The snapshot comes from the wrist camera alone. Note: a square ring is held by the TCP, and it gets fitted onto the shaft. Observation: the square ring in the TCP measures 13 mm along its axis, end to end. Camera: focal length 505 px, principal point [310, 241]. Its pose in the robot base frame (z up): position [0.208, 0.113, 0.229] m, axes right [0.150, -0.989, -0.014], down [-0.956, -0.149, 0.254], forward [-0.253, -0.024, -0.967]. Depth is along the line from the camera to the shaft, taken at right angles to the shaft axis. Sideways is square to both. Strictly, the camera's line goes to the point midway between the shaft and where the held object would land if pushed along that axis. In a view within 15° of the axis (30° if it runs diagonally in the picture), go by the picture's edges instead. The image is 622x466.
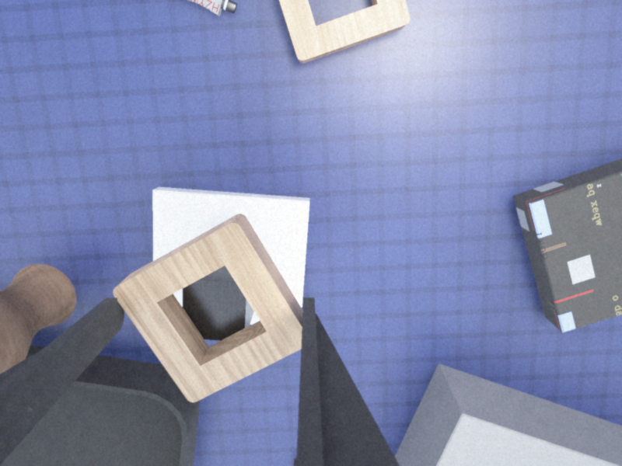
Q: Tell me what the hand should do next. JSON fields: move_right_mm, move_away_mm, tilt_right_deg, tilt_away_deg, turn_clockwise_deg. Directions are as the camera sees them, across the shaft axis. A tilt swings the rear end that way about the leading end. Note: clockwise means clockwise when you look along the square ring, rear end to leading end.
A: {"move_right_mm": -0.4, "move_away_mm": 5.4, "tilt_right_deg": 0, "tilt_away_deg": -1, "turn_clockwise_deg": 33}
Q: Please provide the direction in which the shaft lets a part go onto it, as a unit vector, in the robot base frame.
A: [0.00, 0.00, -1.00]
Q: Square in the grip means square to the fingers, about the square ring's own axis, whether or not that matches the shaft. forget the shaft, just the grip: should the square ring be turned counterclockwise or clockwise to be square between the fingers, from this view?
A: clockwise
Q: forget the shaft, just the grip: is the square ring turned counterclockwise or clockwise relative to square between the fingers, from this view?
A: counterclockwise
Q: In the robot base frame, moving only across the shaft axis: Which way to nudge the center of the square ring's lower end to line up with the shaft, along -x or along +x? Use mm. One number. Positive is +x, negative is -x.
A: -4.9
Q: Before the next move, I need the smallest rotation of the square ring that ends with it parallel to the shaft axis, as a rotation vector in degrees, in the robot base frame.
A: [0, 1, 0]
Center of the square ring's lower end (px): [220, 301]
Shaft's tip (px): [213, 311]
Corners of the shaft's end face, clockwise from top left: [182, 278], [246, 283], [244, 342], [181, 337]
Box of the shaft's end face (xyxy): [181, 278, 246, 342]
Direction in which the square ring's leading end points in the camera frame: [0.02, -0.27, 0.96]
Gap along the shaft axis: 2.0 mm
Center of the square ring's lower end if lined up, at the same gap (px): [212, 313]
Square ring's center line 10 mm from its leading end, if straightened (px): [214, 312]
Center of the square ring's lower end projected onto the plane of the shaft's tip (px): [221, 299]
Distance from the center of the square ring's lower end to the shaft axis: 5.4 mm
